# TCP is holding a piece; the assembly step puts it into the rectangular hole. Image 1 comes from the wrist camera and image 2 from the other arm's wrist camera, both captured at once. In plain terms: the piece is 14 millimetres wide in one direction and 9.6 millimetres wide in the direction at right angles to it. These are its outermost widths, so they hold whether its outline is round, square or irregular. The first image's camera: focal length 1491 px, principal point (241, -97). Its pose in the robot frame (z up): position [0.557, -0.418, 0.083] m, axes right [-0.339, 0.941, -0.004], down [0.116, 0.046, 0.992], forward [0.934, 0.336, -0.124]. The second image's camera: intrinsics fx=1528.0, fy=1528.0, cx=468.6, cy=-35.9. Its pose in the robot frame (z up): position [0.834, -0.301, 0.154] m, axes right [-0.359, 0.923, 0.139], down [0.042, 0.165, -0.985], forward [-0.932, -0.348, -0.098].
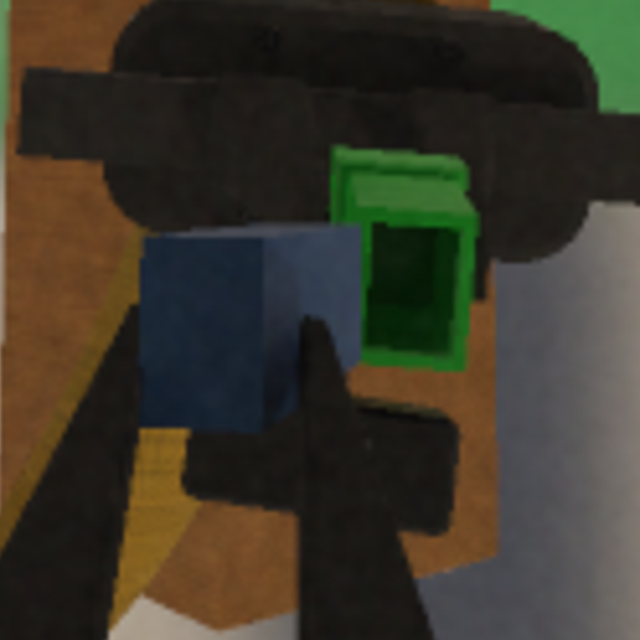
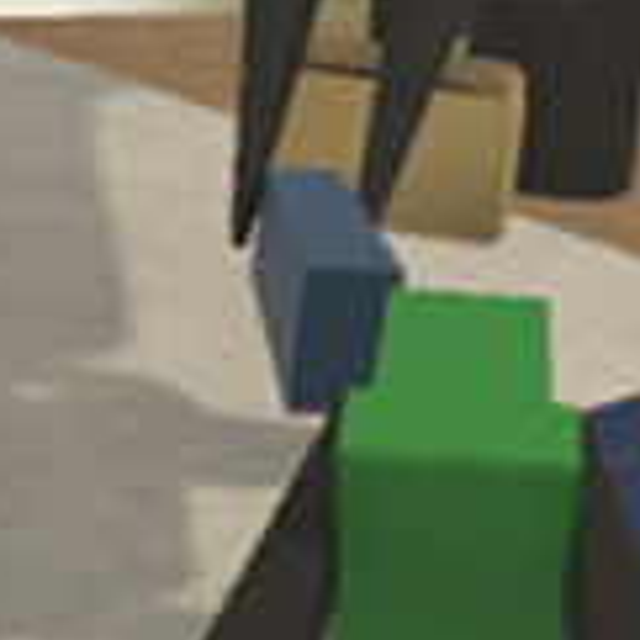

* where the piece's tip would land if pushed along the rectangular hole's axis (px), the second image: (335, 391)
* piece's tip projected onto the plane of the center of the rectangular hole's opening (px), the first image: (314, 269)
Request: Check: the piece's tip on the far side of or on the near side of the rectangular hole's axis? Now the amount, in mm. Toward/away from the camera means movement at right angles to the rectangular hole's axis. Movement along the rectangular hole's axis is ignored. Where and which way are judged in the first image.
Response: 4.8 mm to the near side
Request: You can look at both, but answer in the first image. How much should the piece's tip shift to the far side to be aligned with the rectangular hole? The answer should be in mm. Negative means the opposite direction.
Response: 4.8
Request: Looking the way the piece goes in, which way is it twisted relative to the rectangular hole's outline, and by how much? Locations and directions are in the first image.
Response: Counterclockwise, 5°
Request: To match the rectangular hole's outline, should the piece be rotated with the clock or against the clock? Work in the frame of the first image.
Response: with
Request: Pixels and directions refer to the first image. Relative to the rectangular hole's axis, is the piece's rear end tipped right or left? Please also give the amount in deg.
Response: 9° left
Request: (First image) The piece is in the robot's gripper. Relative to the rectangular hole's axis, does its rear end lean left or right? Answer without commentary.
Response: left
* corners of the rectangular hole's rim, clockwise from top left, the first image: (372, 222), (460, 229), (450, 355), (363, 348)
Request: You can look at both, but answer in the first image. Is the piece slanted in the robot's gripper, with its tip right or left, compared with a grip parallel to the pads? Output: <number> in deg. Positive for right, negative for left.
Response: 13
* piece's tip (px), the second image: (346, 343)
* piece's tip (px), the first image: (317, 291)
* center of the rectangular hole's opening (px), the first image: (411, 289)
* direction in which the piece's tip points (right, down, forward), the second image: [0.21, 0.06, -0.98]
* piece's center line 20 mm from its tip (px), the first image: (279, 304)
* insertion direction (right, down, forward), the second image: [-0.03, 0.23, -0.97]
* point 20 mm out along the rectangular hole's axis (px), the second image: (470, 286)
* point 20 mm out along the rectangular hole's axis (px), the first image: (432, 344)
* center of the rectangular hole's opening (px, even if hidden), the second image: (463, 387)
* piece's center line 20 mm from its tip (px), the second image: (322, 286)
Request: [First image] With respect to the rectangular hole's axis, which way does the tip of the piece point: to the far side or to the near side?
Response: far side
